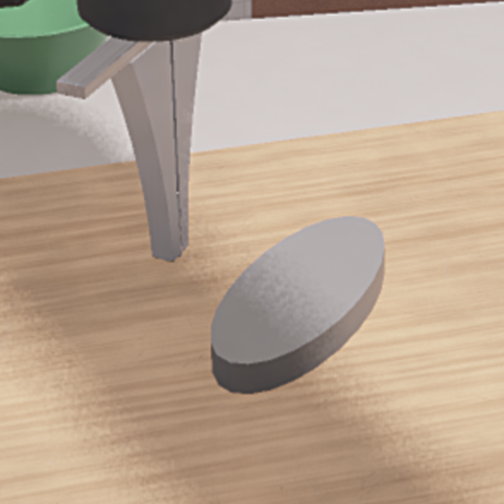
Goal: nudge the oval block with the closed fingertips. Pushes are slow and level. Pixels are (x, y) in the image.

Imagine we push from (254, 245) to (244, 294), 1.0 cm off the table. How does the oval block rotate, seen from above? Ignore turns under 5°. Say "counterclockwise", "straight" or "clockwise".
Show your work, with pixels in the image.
In the image, it goes mostly down.
The center of mass is at (301, 299). Projected to the push's height, it's at (301, 294).
The push's line passes left of the center of mass.
Pushing down, left of the center of mass, turns it counterclockwise.
Answer: counterclockwise
